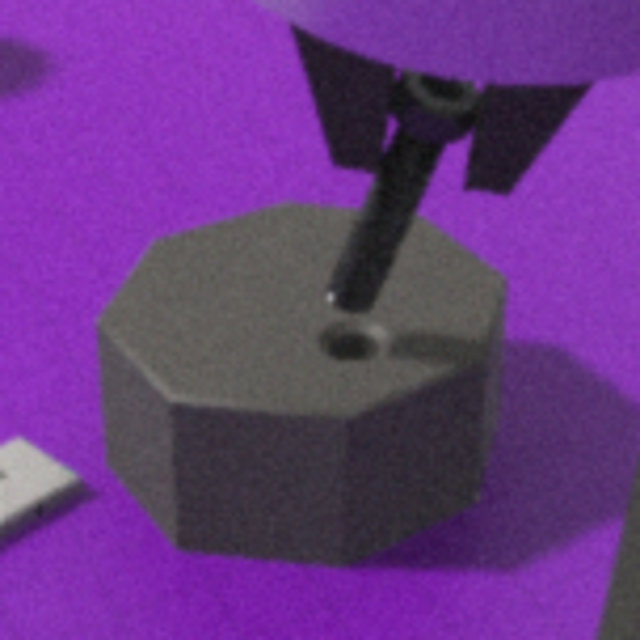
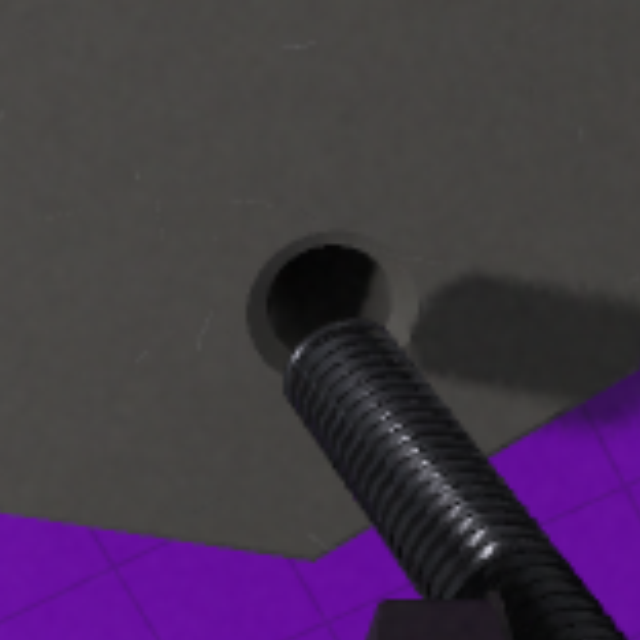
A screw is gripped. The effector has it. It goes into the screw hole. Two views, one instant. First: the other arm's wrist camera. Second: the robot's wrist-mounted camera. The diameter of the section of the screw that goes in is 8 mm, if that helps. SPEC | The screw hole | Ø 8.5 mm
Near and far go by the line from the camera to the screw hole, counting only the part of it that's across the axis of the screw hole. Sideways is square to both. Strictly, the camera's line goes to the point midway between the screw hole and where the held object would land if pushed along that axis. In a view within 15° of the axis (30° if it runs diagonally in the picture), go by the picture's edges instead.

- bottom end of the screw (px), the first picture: [350, 296]
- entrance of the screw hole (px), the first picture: [354, 340]
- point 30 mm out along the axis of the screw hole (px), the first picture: [356, 171]
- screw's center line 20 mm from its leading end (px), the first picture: [390, 206]
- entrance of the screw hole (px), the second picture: [331, 310]
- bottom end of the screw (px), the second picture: [337, 366]
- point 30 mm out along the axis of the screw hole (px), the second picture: [391, 485]
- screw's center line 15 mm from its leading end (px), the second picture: [436, 501]
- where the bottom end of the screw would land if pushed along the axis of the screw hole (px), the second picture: [323, 321]
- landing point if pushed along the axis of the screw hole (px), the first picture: [350, 343]

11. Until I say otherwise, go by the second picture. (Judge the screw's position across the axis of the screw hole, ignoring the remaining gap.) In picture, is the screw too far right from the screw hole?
No

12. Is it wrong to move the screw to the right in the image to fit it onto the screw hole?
No

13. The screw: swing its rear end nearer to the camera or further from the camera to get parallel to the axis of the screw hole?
nearer

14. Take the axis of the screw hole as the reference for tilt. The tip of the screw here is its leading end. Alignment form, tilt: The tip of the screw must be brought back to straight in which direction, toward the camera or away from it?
The tip must be brought back 19° away from the camera.

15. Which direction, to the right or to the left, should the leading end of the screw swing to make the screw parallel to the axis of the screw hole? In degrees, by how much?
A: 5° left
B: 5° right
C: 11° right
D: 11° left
C

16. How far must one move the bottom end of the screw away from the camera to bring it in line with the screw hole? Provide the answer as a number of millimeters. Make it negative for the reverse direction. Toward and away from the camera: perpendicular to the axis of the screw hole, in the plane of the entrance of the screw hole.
-0.6

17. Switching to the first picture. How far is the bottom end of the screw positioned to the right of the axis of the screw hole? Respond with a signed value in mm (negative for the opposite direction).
-0.6

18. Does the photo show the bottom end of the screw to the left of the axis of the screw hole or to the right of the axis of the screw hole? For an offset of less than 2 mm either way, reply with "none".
none

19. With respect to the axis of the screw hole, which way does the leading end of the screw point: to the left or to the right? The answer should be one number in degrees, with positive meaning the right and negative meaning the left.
-16
